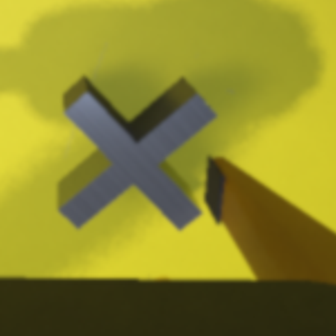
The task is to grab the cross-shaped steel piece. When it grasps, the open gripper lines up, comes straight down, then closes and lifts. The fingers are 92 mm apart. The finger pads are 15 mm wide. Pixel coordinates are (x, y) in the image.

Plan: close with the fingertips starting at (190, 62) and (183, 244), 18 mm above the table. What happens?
It's held firmly, and lifts cleanly.
